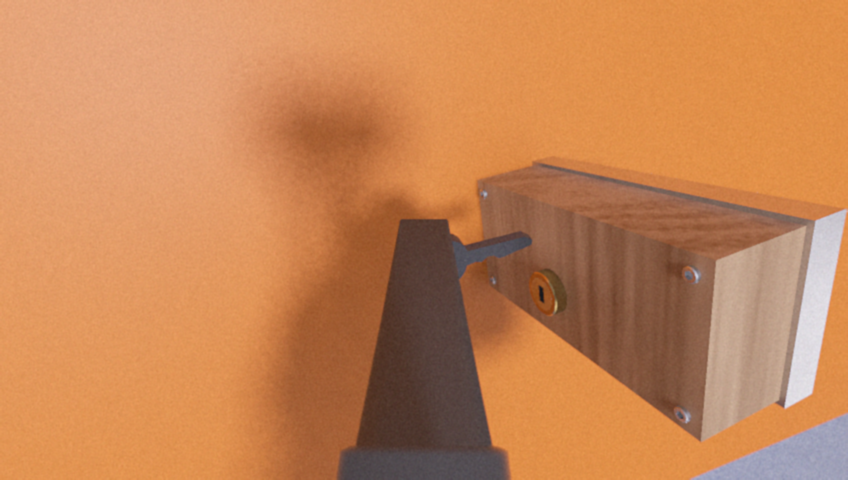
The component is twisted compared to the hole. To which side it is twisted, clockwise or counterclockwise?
Clockwise

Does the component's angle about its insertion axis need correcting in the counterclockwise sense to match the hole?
Yes.

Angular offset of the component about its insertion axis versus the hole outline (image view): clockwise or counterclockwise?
clockwise

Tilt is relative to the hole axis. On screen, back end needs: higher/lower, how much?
Lower, 3°

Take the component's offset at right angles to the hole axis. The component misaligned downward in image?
No

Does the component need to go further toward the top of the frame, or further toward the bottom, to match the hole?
Further toward the bottom

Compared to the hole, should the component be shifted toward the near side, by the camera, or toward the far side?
Toward the far side, 28.4 mm.

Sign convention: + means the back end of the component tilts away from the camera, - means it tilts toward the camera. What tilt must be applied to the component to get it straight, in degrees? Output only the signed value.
-3
